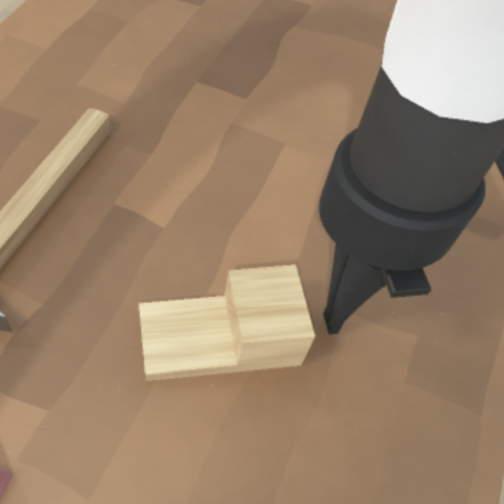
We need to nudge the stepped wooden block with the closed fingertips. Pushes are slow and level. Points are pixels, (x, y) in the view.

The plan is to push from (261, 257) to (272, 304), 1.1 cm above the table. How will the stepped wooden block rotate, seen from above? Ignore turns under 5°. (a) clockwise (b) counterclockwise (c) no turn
a
